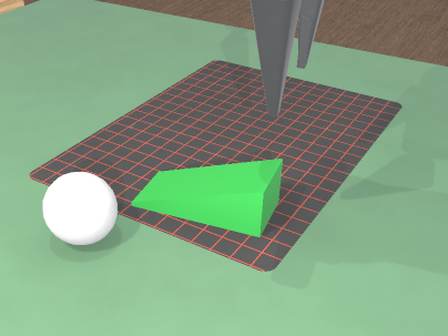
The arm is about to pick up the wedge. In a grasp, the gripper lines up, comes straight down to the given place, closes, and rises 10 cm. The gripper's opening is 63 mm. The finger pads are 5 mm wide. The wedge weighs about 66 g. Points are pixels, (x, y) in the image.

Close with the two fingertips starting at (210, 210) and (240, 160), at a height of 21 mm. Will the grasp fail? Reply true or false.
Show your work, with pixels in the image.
Way in: clear.
The fingers overlap it by 4 mm from their tips.
Width at the pads: 41 mm
Once gripped, the pads press on it head-on.
Weight: about 66 g
Center of mass: (223, 193), 3 mm horizontally from the middle of where it's gripped
The pads can hold that.
Answer: false
